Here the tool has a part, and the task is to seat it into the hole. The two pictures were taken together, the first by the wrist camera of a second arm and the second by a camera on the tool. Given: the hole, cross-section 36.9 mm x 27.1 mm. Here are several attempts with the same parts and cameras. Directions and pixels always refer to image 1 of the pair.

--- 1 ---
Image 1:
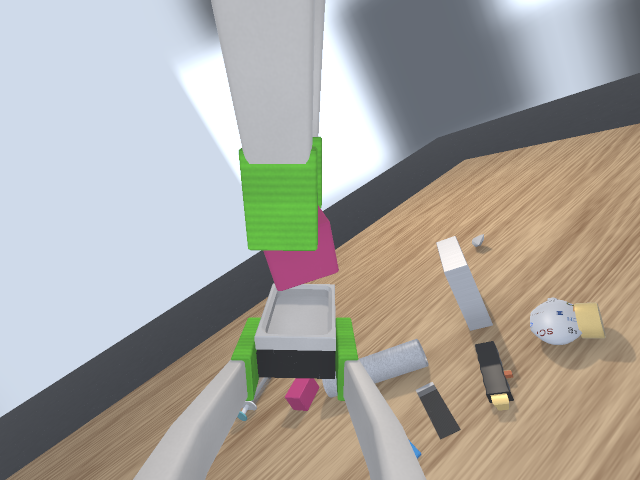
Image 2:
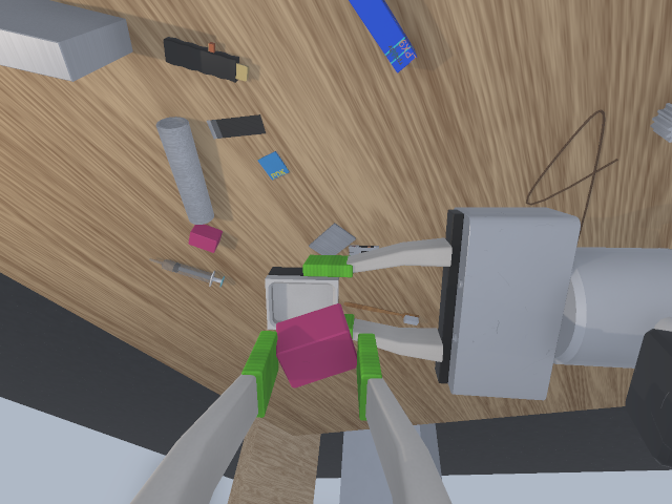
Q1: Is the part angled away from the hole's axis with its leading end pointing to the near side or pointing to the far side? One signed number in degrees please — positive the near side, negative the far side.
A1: -10

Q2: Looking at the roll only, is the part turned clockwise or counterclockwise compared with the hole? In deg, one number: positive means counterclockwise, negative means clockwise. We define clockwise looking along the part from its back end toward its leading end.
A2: 17

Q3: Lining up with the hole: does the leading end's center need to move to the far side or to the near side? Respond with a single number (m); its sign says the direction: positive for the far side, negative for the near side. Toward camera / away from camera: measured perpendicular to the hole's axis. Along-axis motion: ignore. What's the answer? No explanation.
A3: 0.0102

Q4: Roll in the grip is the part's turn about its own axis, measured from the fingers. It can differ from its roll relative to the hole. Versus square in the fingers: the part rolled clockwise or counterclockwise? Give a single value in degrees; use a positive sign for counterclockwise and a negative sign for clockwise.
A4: 16

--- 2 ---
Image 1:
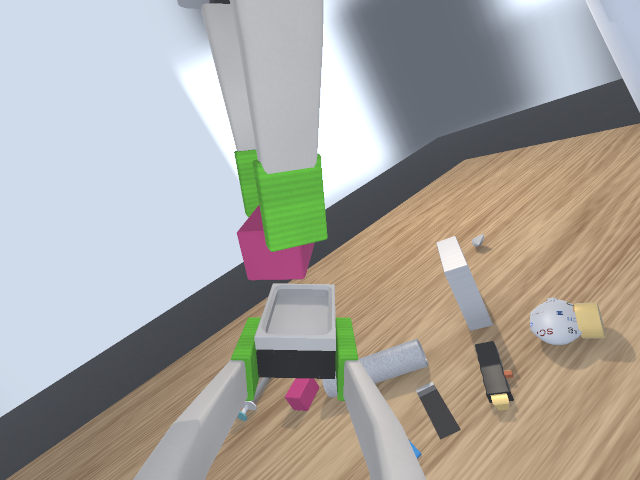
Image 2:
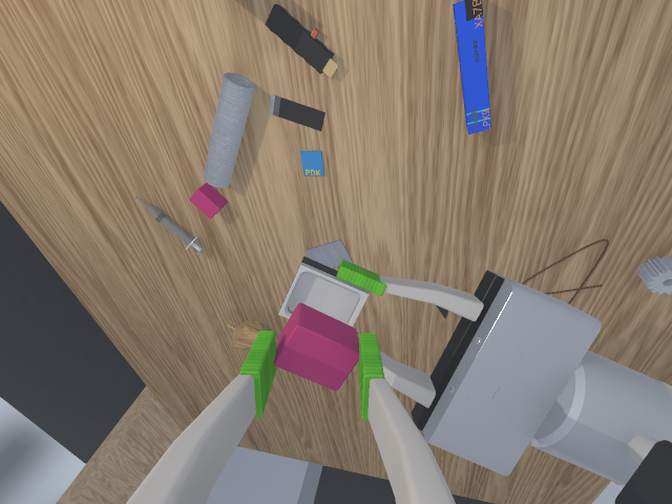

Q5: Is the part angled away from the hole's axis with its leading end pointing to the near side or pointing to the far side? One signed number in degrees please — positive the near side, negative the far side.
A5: -4

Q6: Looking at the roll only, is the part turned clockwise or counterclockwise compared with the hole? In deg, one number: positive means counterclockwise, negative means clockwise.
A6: -5

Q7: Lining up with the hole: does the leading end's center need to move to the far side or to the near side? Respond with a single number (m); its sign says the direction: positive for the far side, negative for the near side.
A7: -0.0008

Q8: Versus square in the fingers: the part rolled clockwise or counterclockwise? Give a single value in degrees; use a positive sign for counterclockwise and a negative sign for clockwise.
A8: -29

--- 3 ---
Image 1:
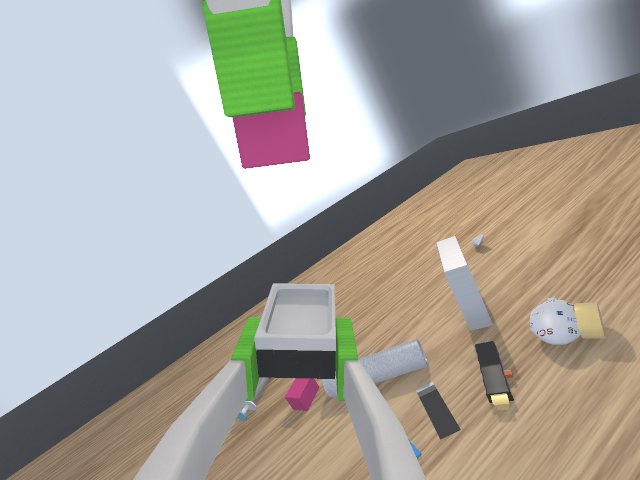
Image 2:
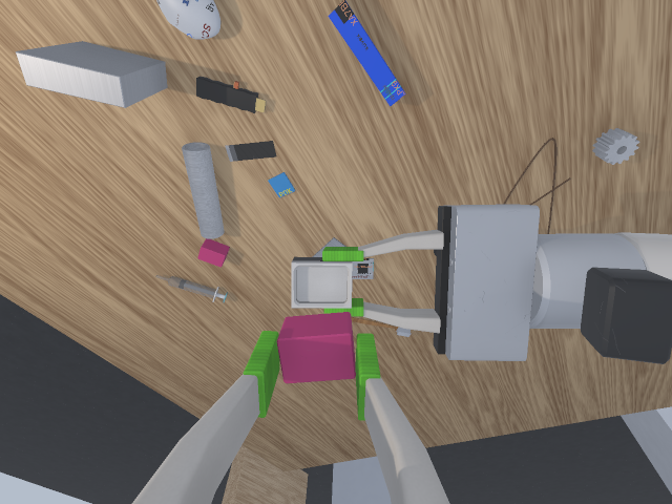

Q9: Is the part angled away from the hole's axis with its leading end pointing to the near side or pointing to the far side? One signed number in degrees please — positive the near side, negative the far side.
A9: 4

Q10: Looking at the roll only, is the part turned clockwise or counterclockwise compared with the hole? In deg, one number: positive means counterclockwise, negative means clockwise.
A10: 7

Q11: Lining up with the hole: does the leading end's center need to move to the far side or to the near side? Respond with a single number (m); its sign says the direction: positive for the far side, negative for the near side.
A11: -0.0011

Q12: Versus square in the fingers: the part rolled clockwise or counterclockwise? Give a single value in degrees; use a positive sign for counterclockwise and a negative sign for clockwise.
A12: 7
